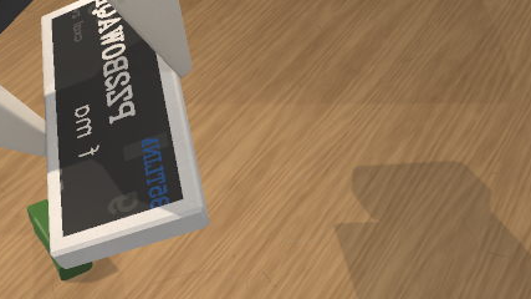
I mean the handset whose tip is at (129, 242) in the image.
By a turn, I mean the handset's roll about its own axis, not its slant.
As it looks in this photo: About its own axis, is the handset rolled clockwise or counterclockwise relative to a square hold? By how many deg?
clockwise, 19°
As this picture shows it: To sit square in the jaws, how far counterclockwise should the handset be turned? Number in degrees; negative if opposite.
19
